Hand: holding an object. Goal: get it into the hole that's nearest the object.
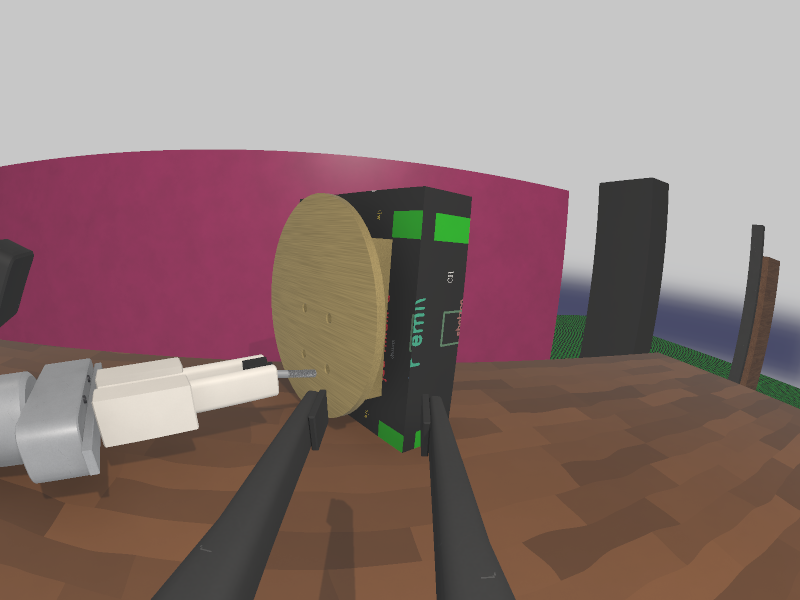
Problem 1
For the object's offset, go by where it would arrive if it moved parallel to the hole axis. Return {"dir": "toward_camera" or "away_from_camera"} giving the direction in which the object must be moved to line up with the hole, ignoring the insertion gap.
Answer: {"dir": "toward_camera"}
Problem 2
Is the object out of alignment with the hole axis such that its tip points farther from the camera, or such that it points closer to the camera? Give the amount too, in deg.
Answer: 3° farther
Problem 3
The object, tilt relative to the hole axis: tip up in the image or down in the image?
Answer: Down
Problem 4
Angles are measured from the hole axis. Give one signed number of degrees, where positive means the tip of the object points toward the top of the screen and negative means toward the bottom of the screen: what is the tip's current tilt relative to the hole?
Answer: -7
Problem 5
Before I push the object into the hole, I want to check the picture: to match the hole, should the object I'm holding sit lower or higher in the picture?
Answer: higher
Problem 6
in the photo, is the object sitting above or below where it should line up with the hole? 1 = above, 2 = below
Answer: 2
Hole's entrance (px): (327, 369)
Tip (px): (314, 373)
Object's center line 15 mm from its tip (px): (297, 373)
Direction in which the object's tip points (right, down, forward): [0.76, 0.08, 0.65]
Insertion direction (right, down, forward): [0.77, -0.04, 0.64]
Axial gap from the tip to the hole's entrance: 9 mm
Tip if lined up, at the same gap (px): (317, 370)
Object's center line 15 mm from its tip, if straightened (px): (297, 376)
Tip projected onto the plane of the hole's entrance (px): (324, 371)
